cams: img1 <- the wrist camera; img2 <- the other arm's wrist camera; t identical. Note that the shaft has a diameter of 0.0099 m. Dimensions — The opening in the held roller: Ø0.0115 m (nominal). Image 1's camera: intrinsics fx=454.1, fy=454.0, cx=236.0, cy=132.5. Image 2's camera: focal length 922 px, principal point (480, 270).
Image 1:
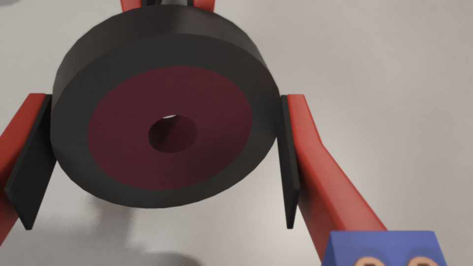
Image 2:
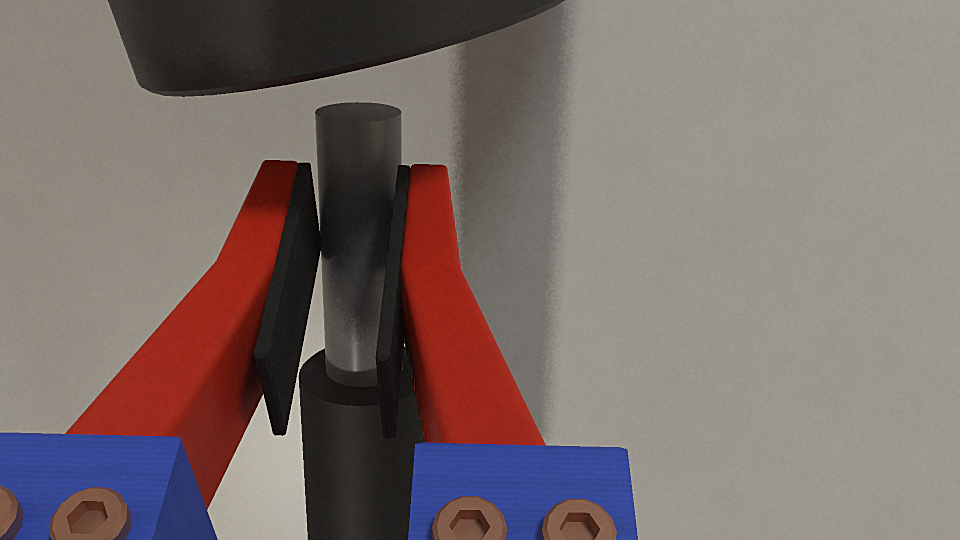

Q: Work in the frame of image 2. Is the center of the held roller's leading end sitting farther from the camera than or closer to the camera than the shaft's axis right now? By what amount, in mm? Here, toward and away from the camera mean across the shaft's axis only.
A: farther, 4.3 mm
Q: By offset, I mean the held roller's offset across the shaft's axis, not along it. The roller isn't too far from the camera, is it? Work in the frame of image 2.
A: Yes, it is.
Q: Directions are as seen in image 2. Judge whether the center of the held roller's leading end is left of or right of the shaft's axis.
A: right
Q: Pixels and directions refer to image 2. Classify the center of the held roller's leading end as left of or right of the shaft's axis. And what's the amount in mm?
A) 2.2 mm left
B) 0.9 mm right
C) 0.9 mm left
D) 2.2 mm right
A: B
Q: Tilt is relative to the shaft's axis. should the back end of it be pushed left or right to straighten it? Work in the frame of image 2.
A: right
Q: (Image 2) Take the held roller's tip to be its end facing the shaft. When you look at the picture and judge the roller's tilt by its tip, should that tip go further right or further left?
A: The tip should go further left.
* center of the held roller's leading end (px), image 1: (165, 100)
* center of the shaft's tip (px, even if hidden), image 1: (168, 64)
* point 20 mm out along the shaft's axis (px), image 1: (160, 118)
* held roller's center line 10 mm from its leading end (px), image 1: (171, 126)
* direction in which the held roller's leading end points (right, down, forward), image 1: [-0.25, -0.66, 0.71]
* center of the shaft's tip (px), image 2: (358, 111)
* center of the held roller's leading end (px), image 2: (364, 29)
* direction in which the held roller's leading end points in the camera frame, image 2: [0.21, 0.89, 0.40]
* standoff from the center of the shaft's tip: 8.6 mm
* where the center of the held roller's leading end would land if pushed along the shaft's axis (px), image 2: (365, 103)
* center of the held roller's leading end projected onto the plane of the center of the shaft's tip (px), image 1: (168, 78)
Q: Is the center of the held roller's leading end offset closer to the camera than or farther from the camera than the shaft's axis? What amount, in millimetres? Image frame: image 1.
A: farther, 4.4 mm
